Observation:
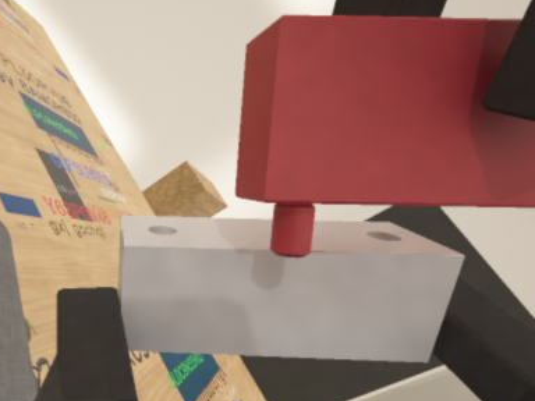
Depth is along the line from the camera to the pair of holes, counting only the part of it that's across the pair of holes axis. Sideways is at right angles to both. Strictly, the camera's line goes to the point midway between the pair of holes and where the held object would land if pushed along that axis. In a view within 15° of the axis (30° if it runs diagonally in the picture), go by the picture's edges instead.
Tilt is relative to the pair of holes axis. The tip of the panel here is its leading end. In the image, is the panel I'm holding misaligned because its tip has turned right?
Yes
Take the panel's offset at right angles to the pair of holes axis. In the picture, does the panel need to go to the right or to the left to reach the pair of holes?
It needs to go to the left.
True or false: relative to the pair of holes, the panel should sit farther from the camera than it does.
True
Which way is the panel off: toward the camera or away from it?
Toward the camera, 6 mm.
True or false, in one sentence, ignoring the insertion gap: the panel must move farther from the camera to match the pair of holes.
True, it must move farther from the camera.
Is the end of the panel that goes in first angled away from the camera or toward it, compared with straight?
toward
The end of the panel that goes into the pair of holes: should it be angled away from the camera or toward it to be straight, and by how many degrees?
Away from the camera, 8°
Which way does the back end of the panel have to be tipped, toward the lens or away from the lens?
Toward the lens
